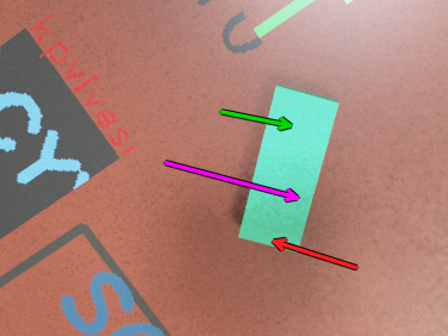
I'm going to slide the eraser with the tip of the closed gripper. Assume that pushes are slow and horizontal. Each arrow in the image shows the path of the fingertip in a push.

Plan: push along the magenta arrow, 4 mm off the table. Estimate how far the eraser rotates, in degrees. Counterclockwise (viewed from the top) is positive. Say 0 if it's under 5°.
48
